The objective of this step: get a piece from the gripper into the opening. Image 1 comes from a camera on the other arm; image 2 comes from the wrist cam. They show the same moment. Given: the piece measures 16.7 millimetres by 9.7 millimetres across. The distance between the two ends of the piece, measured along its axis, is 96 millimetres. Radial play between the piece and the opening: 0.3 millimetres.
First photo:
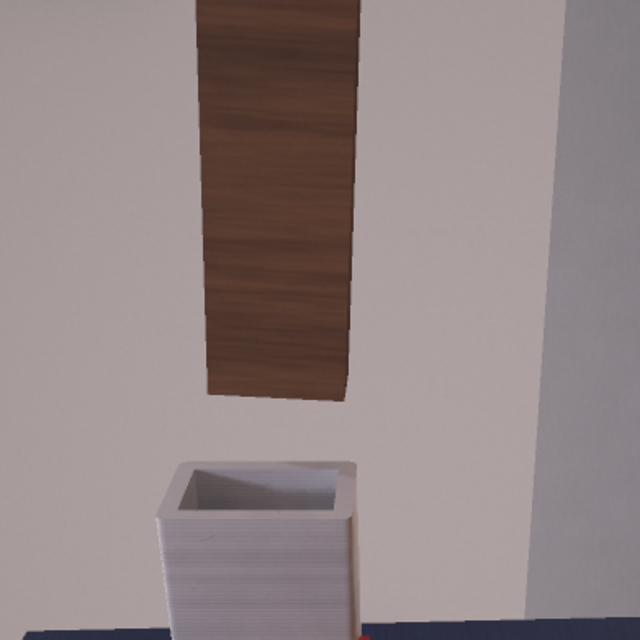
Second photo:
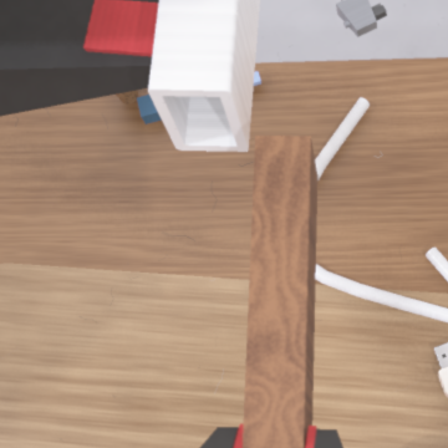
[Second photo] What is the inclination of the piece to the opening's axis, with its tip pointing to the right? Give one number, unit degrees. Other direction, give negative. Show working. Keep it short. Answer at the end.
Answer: Tip at (288,156)
50 mm back along its center line: (279,428)
If it were straight, that would be at (271,426)
The difference has a component of 9.4 px to the right
At about 5.96 px/mm, that's 9.4 / 5.96 = 1.6 mm
Its rear end leans asin(1.6 / 50) = 2° that way, so its tip points to the left
So: -2
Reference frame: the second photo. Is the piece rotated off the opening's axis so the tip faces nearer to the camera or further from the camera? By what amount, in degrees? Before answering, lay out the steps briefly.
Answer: Tip at (288,156)
50 mm back along its center line: (279,428)
If it were straight, that would be at (271,426)
The difference has a component of 2.6 px further from the camera
At about 1.0 px/mm, that's 2.6 / 1.0 = 2.6 mm
Its rear end leans asin(2.6 / 50) = 3° that way, so its tip points nearer to the camera
So: 3° nearer
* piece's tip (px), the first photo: (280,384)
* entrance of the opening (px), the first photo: (261,488)
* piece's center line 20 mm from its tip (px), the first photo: (280,224)
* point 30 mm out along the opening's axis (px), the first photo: (241,226)
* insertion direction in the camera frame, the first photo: [0.00, 0.89, 0.46]
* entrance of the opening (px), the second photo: (201,122)
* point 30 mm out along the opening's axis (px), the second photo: (186,273)
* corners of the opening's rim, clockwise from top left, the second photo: (161,95), (220,97), (236,146), (184,145)
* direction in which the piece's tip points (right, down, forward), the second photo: [0.00, -0.97, 0.23]
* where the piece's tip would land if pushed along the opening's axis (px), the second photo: (290,126)
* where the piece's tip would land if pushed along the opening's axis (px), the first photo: (283,430)
